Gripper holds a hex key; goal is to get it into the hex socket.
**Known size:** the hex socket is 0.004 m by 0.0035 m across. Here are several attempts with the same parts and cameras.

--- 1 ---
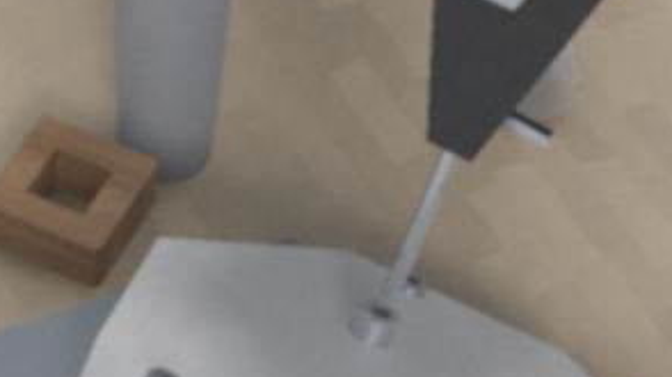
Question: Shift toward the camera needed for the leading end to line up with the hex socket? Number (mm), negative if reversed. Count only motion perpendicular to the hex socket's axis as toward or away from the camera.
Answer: 2
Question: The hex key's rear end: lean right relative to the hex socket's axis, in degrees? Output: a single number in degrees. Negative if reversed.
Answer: -2.7
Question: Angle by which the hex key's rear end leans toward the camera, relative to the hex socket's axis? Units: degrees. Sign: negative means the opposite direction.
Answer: 8.4
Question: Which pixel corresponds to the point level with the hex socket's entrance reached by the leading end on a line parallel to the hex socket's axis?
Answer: (382, 308)
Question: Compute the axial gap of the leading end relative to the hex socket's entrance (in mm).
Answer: 2 mm

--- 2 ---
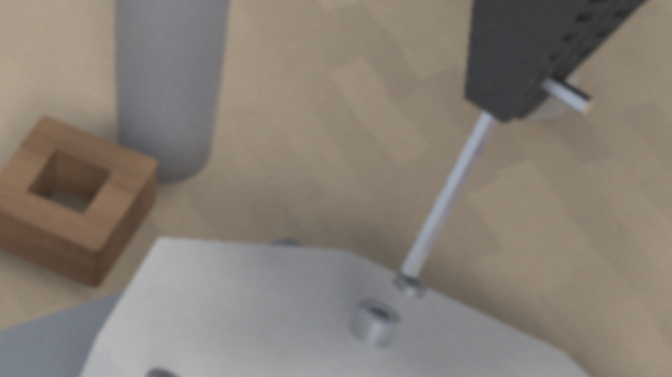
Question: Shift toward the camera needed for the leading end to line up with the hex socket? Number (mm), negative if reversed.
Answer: 0
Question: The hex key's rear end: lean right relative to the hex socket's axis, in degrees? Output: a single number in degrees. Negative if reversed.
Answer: 0.7
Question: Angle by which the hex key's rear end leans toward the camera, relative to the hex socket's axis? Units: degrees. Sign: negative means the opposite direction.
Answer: -2.4
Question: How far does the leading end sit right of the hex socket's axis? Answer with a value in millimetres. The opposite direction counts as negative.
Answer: 1
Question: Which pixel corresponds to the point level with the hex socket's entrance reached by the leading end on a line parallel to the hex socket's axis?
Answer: (386, 315)
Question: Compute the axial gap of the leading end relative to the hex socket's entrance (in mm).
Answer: 8 mm

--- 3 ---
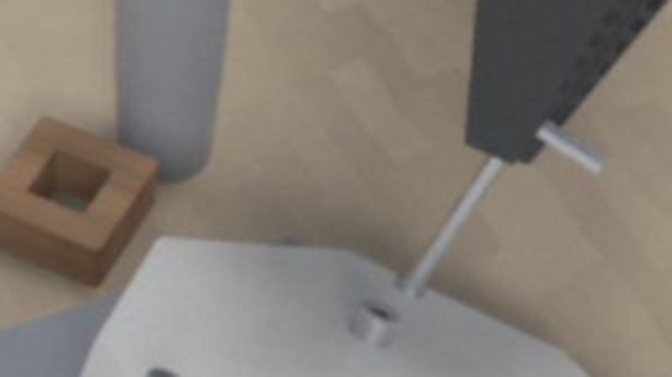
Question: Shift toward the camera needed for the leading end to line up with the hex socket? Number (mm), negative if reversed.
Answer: -1
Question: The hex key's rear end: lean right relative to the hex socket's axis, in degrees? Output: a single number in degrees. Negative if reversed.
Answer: 5.6
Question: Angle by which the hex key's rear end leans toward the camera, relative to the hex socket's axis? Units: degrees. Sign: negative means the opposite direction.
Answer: 17.3
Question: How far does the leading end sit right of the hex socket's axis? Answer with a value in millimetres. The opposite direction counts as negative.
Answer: 2
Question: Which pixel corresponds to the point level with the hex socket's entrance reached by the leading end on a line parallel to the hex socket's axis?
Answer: (393, 320)
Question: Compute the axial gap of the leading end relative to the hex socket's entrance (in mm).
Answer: 7 mm

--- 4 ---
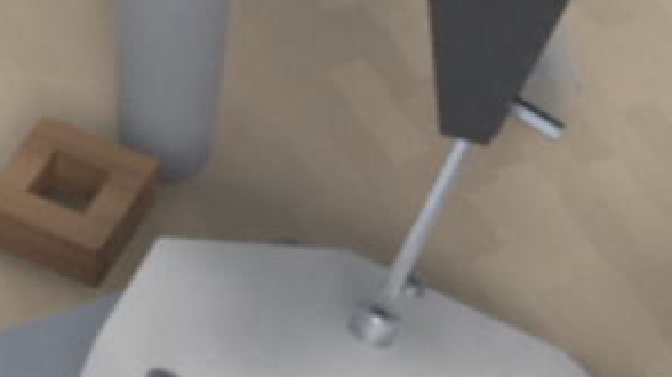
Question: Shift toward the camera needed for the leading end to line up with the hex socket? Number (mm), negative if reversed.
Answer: 3
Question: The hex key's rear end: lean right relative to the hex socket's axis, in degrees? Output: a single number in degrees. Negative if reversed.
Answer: 0.2
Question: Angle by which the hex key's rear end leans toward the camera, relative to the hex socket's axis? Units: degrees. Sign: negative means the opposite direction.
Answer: -0.7
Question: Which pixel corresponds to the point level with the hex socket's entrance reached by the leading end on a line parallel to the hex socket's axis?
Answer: (381, 305)
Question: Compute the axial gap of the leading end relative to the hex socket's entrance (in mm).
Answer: 2 mm

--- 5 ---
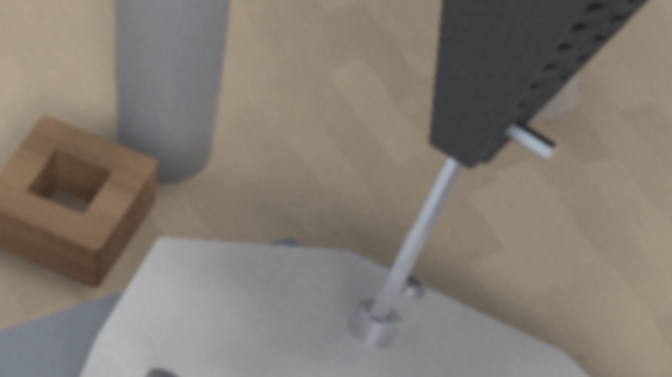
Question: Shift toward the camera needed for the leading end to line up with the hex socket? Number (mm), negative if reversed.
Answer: -5
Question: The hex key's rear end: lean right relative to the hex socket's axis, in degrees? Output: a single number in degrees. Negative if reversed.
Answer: 0.0
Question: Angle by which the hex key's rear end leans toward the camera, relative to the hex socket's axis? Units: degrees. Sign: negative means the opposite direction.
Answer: 0.0
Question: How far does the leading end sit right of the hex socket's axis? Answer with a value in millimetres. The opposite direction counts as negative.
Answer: 0
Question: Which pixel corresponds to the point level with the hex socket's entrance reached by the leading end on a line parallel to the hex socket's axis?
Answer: (374, 320)
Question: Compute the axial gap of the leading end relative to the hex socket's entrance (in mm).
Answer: 1 mm
